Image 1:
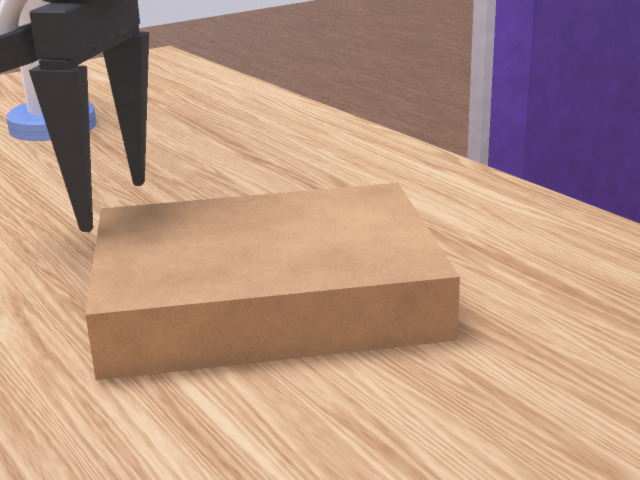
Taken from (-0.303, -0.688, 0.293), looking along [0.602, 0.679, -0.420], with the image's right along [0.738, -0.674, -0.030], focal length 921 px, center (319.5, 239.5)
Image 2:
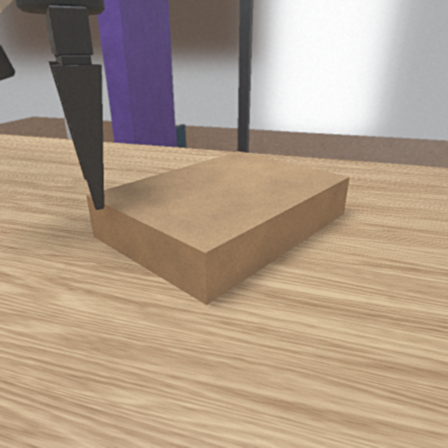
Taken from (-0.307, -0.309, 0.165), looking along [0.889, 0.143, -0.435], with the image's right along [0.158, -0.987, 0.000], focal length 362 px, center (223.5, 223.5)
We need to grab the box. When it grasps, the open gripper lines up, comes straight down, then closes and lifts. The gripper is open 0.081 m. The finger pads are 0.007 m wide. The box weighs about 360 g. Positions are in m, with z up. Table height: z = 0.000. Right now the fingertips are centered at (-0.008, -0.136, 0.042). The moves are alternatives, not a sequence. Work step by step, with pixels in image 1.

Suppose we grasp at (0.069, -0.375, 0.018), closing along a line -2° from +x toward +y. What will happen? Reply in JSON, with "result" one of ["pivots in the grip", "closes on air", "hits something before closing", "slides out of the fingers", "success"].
Open fingertips: (391, 338) and (485, 292)
Their height above the table: 0.018 m
Way in: clear.
The fingers overlap it by 0.025 m from their tips.
They meet a corner or a slope.
That's too steep for friction to hold.
Answer: {"result": "slides out of the fingers"}

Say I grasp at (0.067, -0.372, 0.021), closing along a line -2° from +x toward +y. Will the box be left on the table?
Open fingertips: (385, 332) and (479, 287)
Their height above the table: 0.021 m
Way in: clear.
The fingers overlap it by 0.022 m from their tips.
They meet a corner or a slope.
That's too steep for friction to hold.
Answer: Yes
